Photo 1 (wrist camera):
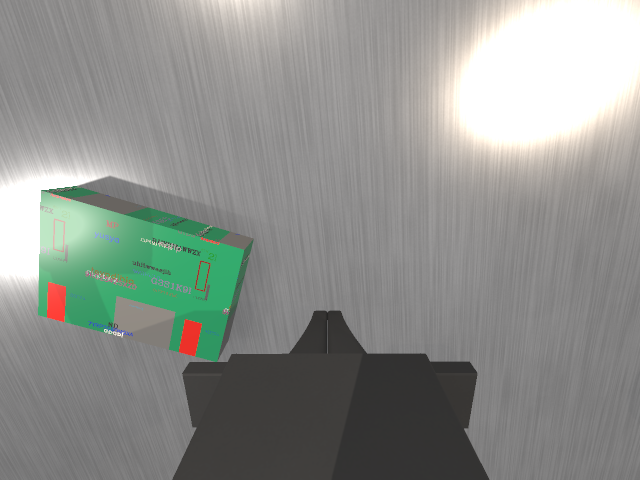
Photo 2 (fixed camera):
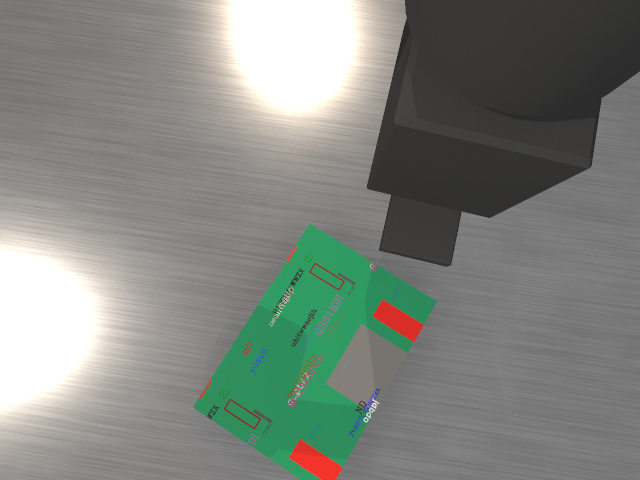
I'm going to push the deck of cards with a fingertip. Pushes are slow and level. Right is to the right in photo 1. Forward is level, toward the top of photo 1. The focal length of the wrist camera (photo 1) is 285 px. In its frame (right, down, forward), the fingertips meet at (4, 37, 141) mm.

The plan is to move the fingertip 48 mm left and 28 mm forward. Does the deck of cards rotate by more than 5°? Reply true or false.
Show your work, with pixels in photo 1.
The push goes from (327, 314) to (225, 260).
In photo 1, it goes mostly left.
The center of mass is at (148, 276).
The push's line passes above the center of mass.
Pushing left, above the center of mass, turns it counterclockwise.
Answer: true

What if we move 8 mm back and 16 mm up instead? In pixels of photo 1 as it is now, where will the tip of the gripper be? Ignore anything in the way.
(327, 348)
